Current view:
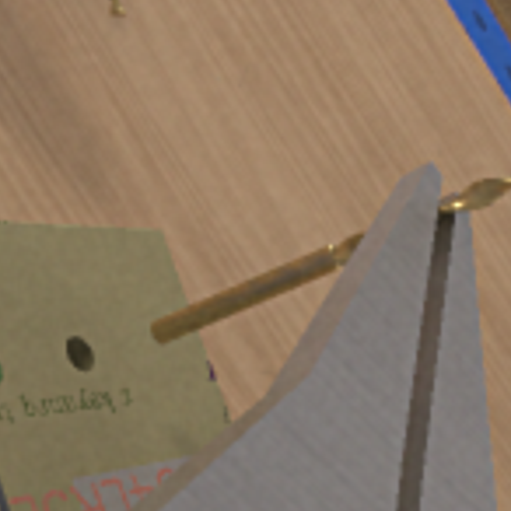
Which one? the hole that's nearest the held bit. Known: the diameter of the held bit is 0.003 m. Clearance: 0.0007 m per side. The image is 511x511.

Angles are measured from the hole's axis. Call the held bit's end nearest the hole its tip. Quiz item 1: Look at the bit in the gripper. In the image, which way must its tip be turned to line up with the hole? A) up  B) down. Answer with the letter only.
B
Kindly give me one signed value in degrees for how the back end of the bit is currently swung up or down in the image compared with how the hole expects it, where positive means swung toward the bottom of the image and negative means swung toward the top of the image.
+6°
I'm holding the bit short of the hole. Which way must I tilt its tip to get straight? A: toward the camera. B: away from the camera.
B
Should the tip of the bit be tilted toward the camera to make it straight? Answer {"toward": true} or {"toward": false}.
{"toward": false}
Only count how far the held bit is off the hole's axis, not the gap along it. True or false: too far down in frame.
True
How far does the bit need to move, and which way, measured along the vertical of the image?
2.4 mm toward the top
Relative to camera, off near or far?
Far
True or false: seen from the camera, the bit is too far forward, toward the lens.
False
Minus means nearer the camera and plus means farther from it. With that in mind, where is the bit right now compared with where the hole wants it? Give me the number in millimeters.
+6.0 mm
